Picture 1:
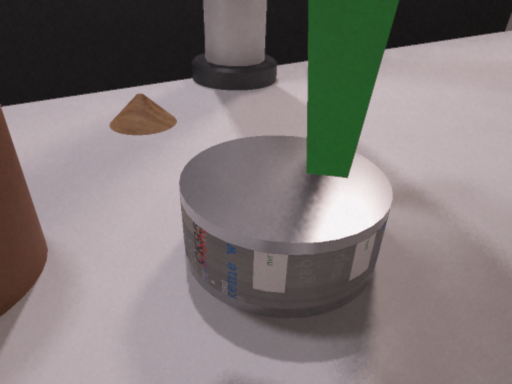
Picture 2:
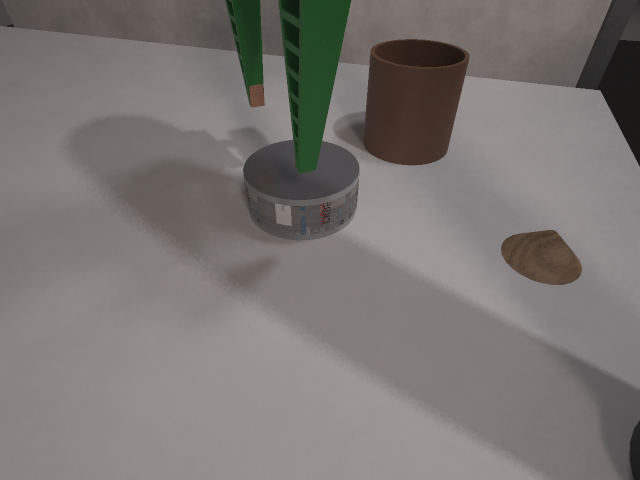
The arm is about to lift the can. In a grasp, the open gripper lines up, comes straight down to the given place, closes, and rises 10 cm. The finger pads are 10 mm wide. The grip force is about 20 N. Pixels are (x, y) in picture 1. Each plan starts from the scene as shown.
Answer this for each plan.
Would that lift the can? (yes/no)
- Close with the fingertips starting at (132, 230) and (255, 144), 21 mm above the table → no
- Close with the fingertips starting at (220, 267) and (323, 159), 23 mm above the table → yes
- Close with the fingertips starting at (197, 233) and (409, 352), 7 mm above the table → no
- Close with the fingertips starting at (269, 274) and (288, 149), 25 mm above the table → yes
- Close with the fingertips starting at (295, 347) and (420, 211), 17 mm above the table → no
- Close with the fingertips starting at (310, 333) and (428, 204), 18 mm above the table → no
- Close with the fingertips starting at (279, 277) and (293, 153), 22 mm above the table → yes
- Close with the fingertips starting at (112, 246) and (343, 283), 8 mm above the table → no
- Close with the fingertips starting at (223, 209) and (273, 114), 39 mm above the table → no
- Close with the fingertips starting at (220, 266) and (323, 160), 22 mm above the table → yes
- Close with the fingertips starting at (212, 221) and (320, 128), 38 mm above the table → no
